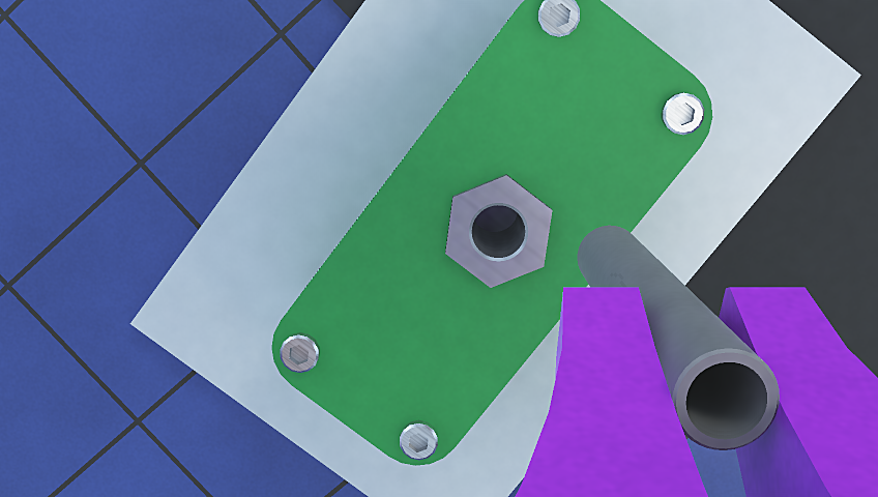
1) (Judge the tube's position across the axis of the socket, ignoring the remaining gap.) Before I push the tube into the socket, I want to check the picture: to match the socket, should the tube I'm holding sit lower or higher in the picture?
lower
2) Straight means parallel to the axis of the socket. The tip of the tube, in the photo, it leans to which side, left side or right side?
left
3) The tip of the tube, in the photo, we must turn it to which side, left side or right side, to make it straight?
right
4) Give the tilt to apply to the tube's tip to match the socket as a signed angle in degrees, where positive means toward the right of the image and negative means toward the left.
+2°
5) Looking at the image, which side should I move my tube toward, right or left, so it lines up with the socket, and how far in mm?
Left, 11.0 mm
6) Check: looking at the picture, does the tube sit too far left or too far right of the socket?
Too far right
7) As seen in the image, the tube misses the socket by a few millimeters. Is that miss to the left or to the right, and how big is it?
To the right, 11.0 mm
